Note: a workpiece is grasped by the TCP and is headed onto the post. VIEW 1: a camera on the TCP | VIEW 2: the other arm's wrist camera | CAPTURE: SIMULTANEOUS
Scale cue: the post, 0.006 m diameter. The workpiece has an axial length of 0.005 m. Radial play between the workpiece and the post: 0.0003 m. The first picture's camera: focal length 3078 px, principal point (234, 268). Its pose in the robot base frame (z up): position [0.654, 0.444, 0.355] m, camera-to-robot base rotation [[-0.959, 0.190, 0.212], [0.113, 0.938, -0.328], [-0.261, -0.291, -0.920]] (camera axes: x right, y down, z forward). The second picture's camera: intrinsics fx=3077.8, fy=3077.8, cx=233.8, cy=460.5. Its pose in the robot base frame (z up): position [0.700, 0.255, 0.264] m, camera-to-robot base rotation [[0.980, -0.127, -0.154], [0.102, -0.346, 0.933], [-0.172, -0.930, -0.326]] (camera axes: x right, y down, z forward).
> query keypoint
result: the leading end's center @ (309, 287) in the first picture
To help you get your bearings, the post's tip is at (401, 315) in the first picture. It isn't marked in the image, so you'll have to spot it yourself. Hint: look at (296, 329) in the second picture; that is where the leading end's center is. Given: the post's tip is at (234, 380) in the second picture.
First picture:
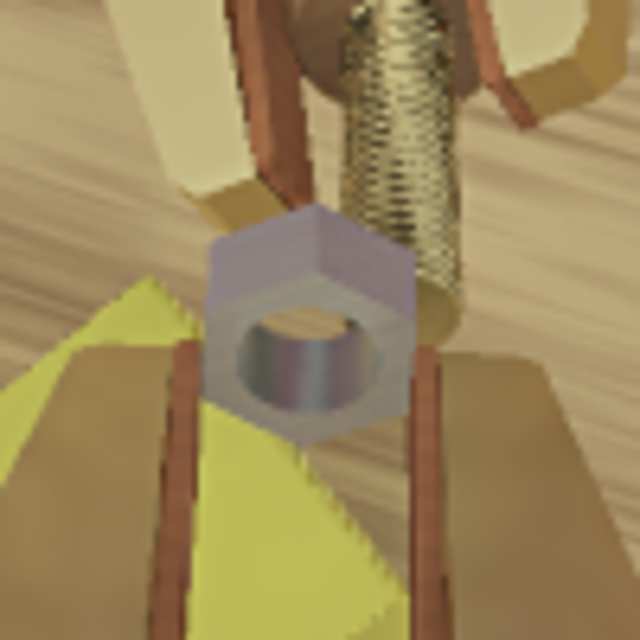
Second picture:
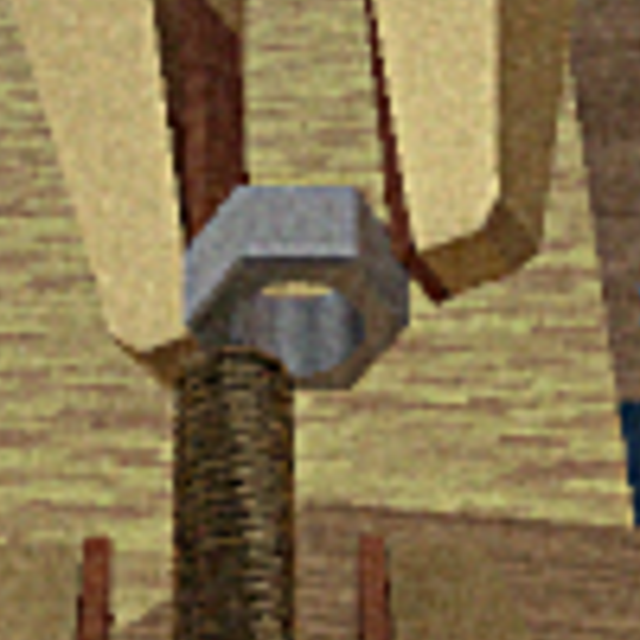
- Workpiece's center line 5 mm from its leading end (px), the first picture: (307, 360)
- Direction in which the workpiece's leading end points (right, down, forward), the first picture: [0.04, -0.66, 0.75]
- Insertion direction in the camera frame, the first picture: [0.04, -0.66, 0.75]
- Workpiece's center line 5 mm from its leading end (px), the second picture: (295, 254)
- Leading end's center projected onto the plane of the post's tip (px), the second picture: (296, 331)
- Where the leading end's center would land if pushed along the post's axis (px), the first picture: (309, 285)
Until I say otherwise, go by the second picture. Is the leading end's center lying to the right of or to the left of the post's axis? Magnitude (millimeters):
3 mm right
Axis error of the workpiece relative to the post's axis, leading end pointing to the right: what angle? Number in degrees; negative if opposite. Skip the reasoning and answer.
0
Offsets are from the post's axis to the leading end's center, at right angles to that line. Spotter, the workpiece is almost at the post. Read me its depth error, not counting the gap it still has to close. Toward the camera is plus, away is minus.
+4 mm
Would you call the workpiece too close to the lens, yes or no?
Yes
